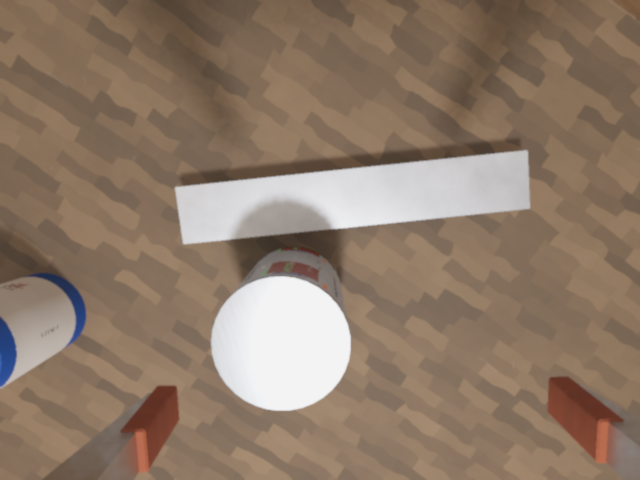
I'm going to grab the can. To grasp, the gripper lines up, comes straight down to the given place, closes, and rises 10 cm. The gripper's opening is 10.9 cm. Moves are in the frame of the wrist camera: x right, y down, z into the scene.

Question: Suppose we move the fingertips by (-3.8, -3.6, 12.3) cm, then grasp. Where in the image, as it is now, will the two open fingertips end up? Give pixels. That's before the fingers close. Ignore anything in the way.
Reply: (183, 261) and (369, 256)

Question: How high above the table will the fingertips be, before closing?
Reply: 8.2 cm

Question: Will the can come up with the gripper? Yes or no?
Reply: No

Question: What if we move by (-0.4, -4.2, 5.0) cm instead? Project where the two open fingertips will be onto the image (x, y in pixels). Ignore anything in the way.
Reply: (209, 255) and (472, 248)

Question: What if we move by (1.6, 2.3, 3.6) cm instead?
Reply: (250, 427) and (538, 421)
